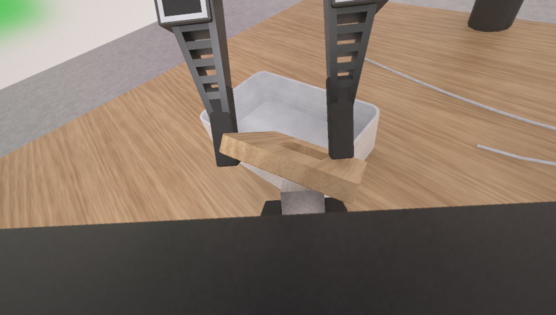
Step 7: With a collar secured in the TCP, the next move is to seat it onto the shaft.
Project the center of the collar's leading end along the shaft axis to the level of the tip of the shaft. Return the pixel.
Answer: [301, 188]

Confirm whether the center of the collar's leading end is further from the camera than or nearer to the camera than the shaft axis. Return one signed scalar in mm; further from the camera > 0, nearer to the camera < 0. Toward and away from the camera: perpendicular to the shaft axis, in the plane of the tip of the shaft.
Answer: -5.7

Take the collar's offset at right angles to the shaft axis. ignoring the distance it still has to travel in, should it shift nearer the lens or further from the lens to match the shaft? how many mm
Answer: further from the lens, 5.7 mm

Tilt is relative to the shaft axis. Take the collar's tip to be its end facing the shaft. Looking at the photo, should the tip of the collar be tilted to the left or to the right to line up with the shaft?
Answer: To the right.

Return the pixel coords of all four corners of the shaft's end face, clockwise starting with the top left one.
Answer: [282, 179], [319, 177], [323, 189], [280, 192]

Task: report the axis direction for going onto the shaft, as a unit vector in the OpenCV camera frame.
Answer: [0.08, 0.98, 0.21]

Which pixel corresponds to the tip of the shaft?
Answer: [301, 184]

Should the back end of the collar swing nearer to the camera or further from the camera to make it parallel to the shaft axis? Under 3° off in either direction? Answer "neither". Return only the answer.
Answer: neither

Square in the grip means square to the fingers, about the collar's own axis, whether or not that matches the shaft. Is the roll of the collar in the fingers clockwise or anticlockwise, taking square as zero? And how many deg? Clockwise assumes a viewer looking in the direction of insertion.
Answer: 19° clockwise

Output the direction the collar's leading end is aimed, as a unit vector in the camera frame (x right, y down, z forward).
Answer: [-0.27, 0.93, 0.24]

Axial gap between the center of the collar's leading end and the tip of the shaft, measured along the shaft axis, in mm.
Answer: 9.6 mm

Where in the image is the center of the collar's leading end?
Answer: [300, 164]

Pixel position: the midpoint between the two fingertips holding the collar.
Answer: [284, 160]

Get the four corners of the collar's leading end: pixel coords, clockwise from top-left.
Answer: [216, 151], [272, 142], [362, 174], [351, 205]

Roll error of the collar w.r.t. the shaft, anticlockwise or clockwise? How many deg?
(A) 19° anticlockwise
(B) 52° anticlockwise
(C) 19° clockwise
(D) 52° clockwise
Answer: C

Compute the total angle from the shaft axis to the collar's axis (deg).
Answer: 20
